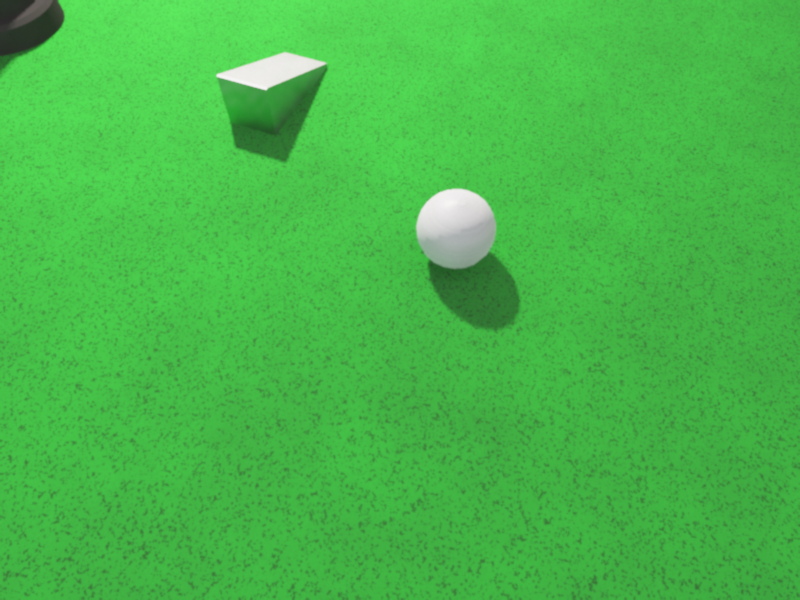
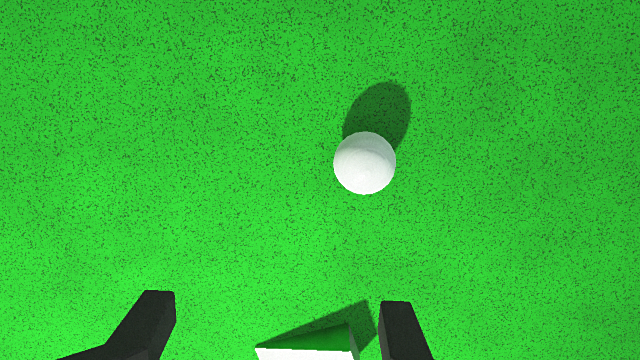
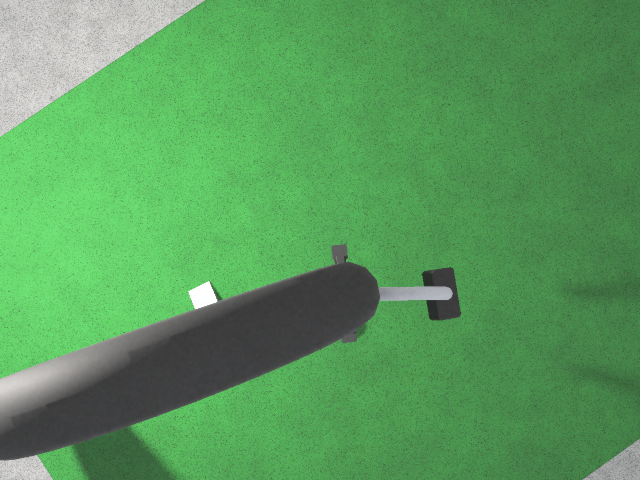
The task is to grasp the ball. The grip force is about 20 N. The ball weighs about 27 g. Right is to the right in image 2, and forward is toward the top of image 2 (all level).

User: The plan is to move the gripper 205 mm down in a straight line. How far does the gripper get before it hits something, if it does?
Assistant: About 180 mm
